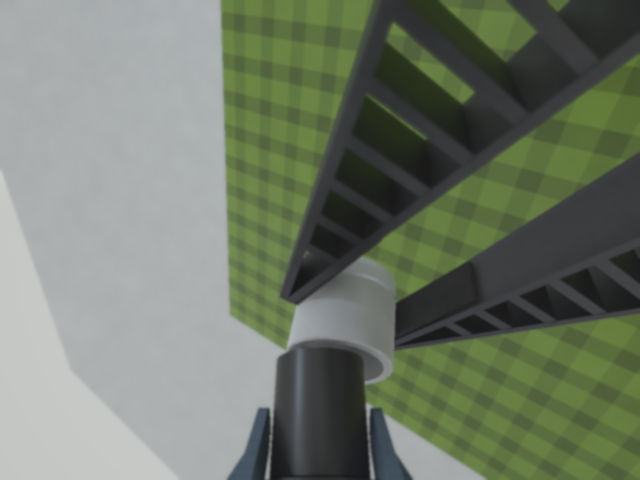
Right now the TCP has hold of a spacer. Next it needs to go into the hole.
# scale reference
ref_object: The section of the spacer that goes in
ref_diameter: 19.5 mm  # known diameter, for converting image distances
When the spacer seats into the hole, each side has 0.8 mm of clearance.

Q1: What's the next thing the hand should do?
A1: Tilt the spacer's rear end 9.4 deg left and 5.6 deg towards the camera, pivoting on its leading end. Shift the spacer 4.2 mm right and 4.1 mm away from the camera. Then slide it straight in.
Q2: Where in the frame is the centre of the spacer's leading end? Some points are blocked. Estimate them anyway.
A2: (319, 362)
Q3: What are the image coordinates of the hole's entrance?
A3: (338, 364)
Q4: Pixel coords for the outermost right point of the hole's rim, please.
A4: (383, 371)
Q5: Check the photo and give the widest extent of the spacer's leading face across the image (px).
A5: 87 px
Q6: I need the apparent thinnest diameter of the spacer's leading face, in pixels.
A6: 27 px
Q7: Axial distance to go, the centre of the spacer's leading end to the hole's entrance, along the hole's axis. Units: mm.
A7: 2.0 mm
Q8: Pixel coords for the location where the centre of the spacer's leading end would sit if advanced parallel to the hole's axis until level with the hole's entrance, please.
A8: (321, 353)
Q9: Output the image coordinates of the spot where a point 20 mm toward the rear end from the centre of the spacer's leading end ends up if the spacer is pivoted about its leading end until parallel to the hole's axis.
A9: (303, 461)
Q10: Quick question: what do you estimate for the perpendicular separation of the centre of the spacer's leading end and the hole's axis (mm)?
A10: 5.9 mm
